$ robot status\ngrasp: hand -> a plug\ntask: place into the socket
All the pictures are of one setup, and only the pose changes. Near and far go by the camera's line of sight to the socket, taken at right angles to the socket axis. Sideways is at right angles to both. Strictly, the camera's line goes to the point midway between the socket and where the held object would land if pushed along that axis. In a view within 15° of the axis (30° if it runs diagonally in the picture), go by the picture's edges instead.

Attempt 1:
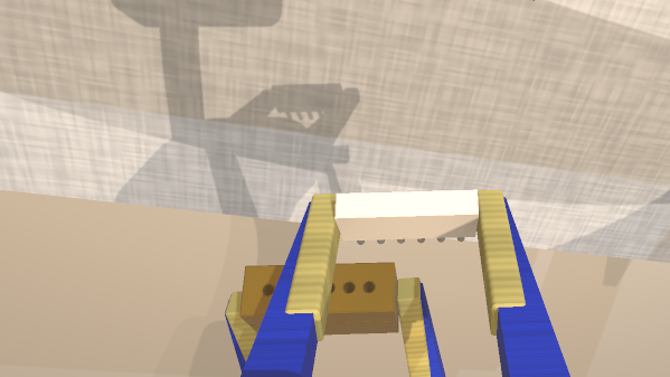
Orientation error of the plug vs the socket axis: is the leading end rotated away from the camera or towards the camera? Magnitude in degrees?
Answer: 1 deg away
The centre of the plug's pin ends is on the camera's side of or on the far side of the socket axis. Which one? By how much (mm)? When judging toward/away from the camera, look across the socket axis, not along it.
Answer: 3.1 mm to the far side

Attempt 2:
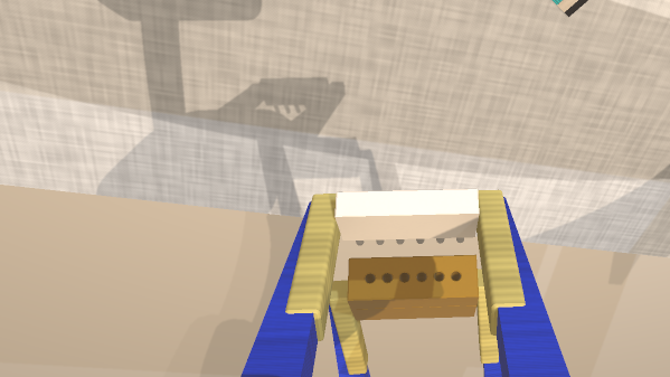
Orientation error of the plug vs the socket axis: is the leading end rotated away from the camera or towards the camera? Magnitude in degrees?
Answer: 0 deg
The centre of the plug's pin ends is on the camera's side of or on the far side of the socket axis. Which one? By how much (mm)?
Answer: 0.0 mm

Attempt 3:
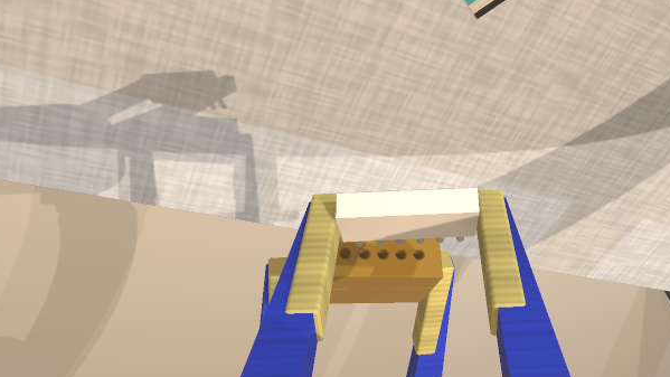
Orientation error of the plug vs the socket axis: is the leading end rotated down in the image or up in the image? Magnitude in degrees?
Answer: 3 deg up
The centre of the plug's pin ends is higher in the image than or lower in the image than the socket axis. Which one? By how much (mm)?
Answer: 1.1 mm lower

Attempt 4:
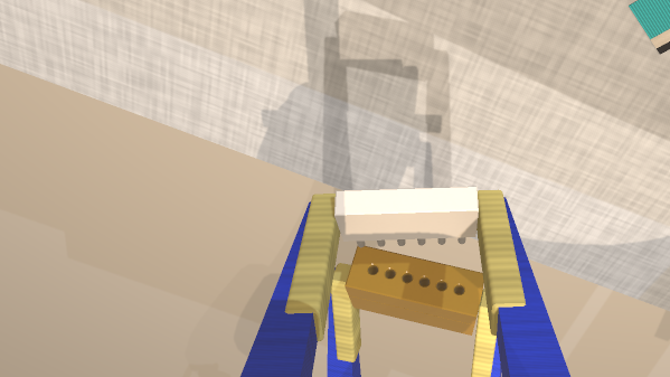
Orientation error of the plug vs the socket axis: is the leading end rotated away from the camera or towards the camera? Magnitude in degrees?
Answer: 2 deg towards
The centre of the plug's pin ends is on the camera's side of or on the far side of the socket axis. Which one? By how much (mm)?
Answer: 2.2 mm to the far side

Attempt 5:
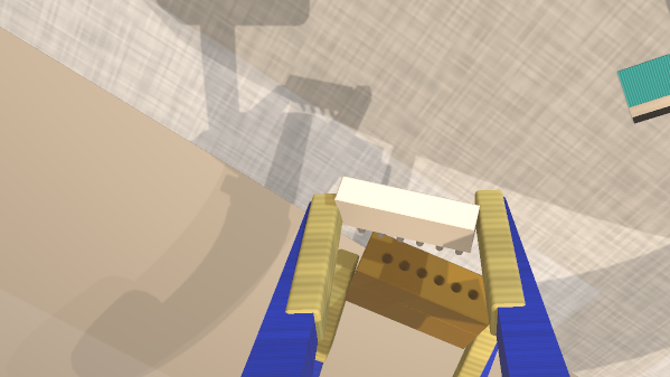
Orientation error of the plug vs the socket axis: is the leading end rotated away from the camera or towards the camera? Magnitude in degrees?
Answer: 11 deg away

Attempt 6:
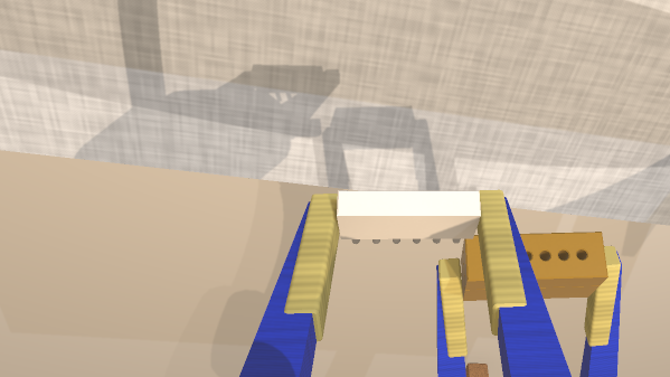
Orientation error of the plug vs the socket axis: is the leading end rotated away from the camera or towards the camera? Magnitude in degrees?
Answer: 3 deg towards
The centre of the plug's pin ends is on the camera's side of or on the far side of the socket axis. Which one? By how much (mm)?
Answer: 7.5 mm to the camera's side

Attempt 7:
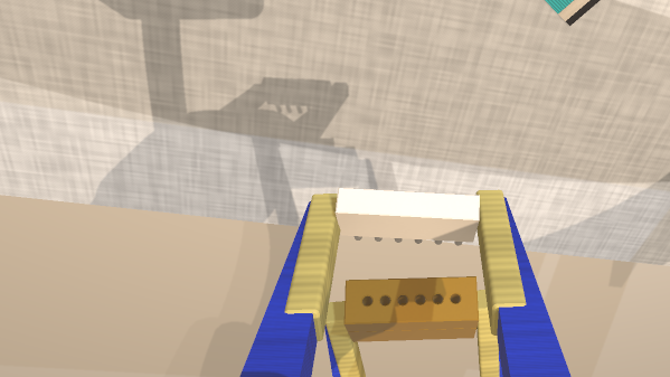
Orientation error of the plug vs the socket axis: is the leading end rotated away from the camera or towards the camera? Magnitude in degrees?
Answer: 2 deg away
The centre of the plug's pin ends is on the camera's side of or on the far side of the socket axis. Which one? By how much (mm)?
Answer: 7.5 mm to the far side

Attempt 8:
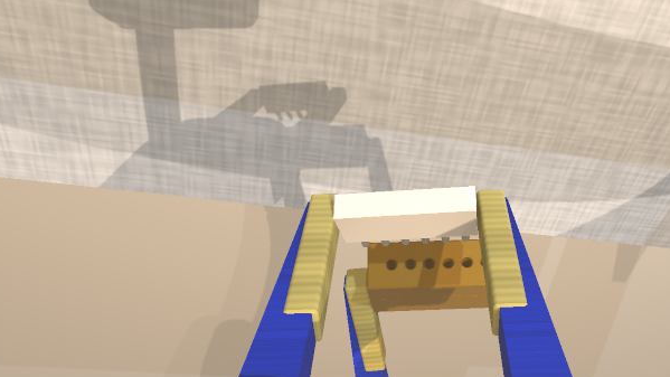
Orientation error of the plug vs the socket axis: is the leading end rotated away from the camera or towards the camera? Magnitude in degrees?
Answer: 0 deg
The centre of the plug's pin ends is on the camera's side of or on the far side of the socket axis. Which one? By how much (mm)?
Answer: 1.9 mm to the far side
